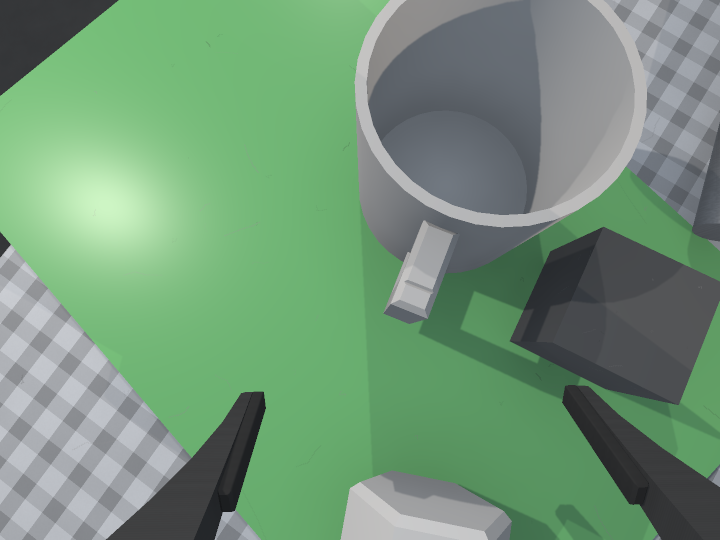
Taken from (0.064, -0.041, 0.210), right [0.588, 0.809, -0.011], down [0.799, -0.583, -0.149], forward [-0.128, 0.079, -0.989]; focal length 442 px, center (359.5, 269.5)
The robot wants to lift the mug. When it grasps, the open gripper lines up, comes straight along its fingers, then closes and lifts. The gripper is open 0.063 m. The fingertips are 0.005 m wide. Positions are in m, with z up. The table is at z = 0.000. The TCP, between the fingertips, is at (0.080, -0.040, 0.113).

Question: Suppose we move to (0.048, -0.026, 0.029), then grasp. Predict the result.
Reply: It's held firmly, and lifts cleanly.
